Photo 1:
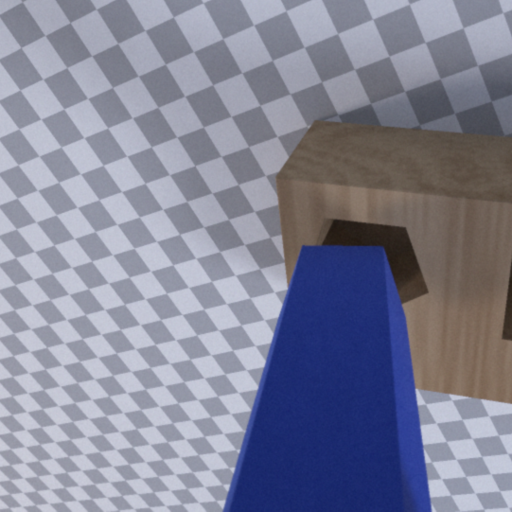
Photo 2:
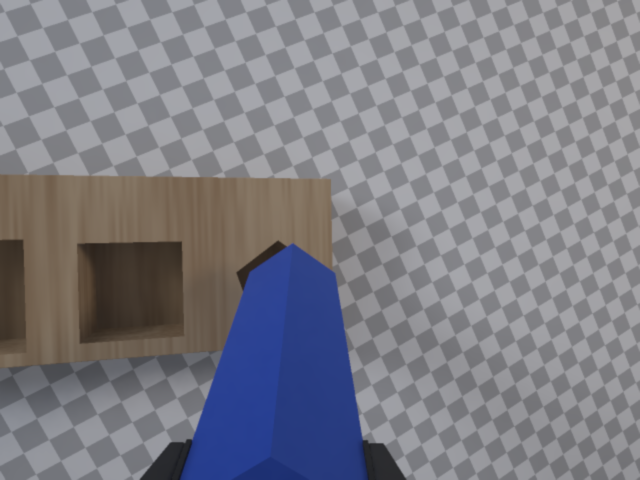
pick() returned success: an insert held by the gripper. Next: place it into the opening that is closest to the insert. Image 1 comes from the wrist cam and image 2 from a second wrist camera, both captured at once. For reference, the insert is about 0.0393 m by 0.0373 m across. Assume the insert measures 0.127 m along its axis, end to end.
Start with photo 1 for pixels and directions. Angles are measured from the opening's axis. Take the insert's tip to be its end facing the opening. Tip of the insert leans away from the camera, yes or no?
Yes
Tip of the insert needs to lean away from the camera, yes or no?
No
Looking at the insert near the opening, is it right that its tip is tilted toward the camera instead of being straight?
No
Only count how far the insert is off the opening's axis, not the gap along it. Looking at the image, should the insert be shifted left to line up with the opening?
No
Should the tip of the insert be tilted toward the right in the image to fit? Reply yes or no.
yes
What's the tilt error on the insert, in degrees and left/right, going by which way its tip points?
7° left
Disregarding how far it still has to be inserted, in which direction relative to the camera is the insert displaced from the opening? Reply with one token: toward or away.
away
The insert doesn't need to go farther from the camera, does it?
No, it doesn't.
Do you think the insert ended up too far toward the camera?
No
